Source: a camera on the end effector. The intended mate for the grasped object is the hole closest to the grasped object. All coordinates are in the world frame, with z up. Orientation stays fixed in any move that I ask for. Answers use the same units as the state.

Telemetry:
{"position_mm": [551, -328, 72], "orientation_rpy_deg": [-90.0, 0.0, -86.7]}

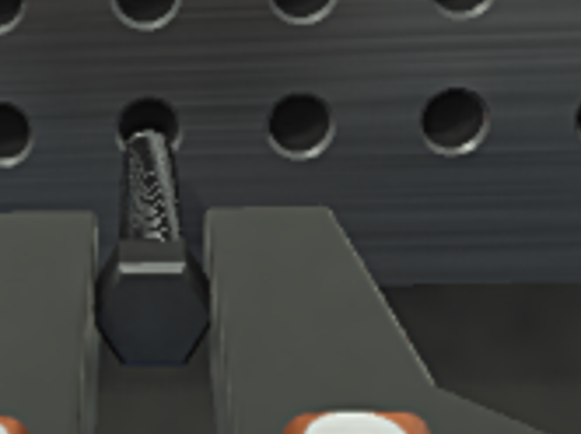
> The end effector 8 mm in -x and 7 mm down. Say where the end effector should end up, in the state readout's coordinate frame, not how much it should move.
[543, -328, 65]
